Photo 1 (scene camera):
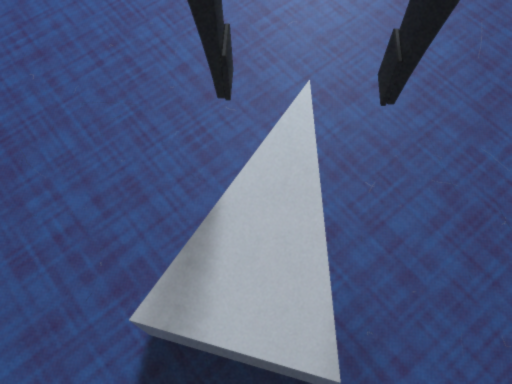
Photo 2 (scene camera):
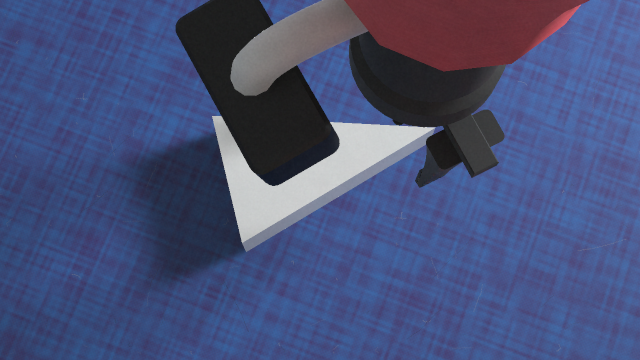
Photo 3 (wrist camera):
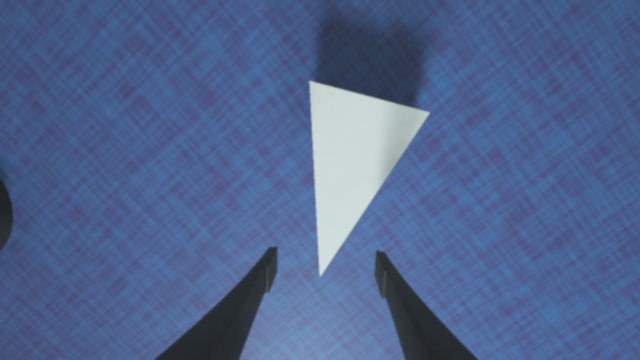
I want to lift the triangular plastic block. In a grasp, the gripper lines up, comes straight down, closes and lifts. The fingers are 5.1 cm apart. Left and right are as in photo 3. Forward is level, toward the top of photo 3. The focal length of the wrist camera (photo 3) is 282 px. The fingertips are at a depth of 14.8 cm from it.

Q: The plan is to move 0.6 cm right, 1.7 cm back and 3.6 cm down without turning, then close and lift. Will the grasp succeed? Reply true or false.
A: true
